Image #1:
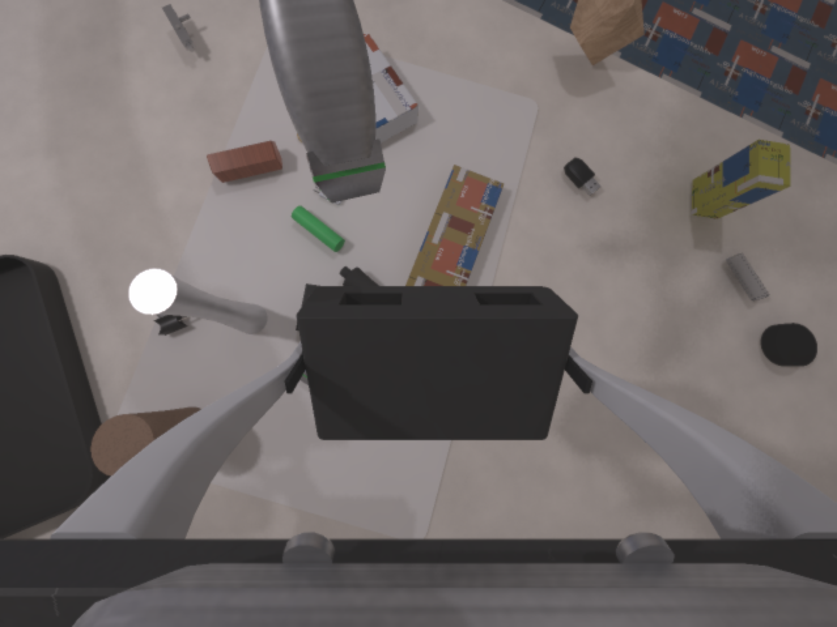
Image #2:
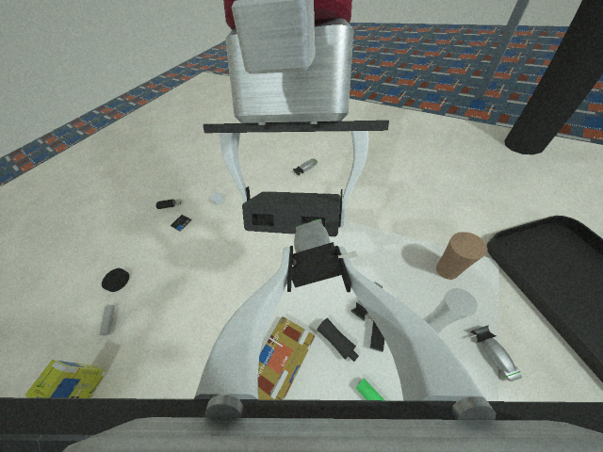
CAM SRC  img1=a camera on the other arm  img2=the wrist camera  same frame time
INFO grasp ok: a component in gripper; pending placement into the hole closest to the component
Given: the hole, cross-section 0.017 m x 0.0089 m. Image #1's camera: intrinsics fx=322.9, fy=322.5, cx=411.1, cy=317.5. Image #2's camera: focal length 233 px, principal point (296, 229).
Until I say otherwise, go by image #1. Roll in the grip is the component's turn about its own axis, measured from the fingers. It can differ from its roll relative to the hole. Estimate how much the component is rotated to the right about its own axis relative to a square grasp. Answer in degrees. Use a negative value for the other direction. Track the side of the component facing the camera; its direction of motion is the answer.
18

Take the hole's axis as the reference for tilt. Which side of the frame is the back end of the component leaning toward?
Left

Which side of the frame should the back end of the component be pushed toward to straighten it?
Right

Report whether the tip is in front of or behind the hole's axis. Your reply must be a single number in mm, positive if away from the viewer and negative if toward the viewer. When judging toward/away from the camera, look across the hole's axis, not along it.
-7.6

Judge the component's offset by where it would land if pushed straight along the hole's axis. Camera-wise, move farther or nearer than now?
Farther

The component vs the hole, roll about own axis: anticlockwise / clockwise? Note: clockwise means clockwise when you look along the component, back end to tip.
Anticlockwise

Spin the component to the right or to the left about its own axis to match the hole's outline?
Left
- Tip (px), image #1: (354, 197)
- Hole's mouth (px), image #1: (372, 298)
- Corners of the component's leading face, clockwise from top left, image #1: (329, 201), (374, 191), (379, 192), (331, 203)
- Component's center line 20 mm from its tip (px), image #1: (328, 92)
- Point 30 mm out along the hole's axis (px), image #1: (365, 185)
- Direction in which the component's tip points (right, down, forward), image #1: [0.18, 0.88, 0.44]
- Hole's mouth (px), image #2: (313, 222)
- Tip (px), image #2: (309, 225)
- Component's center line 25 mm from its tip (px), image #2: (312, 242)
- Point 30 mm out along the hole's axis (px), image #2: (306, 238)
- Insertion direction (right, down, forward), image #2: [0.19, -0.35, 0.92]
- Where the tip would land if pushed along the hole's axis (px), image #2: (315, 212)
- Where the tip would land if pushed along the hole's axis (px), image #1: (362, 309)

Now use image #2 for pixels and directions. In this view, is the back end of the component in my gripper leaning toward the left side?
No

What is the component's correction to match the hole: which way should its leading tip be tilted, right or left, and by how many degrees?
Right, 10 degrees
